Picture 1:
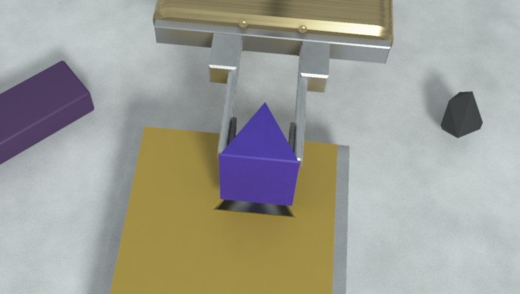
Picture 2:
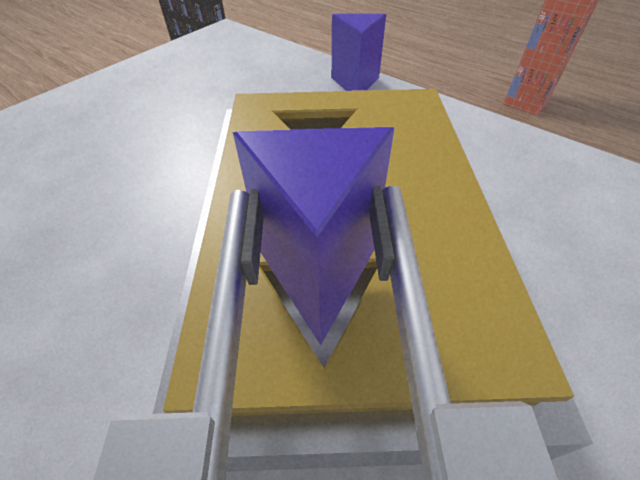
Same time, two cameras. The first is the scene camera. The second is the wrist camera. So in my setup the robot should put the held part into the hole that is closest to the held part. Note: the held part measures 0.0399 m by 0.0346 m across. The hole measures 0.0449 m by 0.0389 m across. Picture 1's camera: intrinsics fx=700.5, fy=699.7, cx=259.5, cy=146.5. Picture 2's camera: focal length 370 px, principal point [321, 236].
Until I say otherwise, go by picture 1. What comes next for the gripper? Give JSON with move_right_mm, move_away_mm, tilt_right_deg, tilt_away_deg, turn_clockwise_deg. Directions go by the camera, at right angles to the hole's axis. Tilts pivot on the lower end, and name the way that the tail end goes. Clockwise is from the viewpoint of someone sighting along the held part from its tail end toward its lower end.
{"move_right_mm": -0.8, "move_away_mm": 0.0, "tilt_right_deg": 0, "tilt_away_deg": 0, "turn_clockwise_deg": 0}
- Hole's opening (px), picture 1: [256, 191]
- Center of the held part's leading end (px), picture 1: [257, 184]
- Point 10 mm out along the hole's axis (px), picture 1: [256, 183]
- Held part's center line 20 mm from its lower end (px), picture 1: [259, 167]
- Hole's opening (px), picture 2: [321, 292]
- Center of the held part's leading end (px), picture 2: [318, 279]
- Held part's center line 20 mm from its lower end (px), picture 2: [317, 240]
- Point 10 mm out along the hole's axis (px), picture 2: [320, 276]
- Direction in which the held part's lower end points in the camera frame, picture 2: [0.01, 0.64, 0.77]
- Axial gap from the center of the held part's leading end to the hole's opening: 8.4 mm
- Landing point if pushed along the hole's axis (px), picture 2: [319, 292]
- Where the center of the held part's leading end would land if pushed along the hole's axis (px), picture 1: [257, 191]
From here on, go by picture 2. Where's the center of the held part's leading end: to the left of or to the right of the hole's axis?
Left
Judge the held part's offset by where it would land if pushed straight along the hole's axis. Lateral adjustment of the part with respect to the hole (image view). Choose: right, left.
Right
